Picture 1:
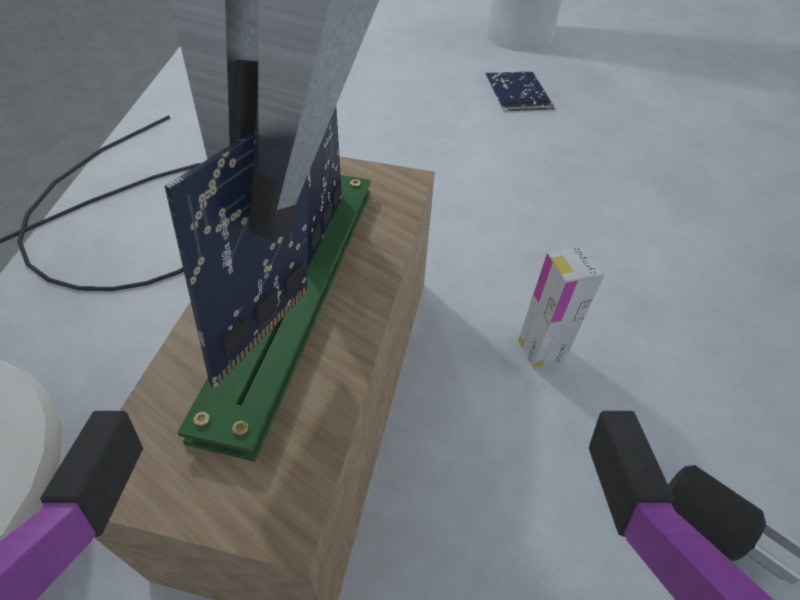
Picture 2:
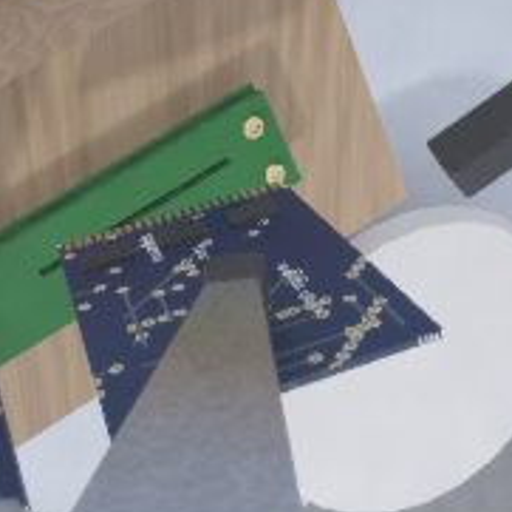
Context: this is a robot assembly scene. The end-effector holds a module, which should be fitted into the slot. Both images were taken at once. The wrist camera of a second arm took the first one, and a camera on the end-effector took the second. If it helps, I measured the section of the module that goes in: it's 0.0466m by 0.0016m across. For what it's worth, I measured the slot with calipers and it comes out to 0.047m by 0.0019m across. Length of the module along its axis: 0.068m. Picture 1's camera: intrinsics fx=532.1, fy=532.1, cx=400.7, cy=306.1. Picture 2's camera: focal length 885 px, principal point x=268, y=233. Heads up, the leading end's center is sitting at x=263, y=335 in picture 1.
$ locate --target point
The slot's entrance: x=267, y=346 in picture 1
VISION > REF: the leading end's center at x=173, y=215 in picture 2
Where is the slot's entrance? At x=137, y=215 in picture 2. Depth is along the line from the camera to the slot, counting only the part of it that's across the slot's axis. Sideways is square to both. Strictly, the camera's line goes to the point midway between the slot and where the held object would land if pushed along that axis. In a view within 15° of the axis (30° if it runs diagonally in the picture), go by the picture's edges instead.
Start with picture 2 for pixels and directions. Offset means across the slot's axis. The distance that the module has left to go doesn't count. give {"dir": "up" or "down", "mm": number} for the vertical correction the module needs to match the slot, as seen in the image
{"dir": "down", "mm": 5.2}

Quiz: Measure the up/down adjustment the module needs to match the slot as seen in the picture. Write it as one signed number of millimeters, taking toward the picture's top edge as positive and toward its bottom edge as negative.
-5.2 mm

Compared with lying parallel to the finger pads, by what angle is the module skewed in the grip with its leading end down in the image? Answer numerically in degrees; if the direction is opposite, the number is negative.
6

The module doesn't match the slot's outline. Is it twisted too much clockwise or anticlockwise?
clockwise

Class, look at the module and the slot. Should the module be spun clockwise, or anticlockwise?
anticlockwise

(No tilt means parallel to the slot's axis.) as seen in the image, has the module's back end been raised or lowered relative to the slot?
it's been raised.

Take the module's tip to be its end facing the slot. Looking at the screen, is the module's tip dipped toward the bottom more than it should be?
Yes

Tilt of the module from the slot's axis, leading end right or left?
right

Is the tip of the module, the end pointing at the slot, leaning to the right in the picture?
Yes
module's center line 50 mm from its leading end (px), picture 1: x=251, y=205
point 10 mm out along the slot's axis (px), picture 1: x=262, y=328
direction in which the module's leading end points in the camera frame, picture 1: [-0.13, 0.68, 0.72]
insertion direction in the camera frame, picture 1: [-0.03, 0.65, 0.76]
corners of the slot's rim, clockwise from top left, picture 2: x=38, y=270, x=227, y=156, x=231, y=163, x=43, y=277
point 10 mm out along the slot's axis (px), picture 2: x=150, y=233
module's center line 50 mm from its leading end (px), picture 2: x=244, y=326
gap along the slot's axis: 14.1 mm
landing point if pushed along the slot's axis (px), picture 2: x=152, y=190
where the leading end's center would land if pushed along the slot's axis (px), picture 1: x=269, y=361
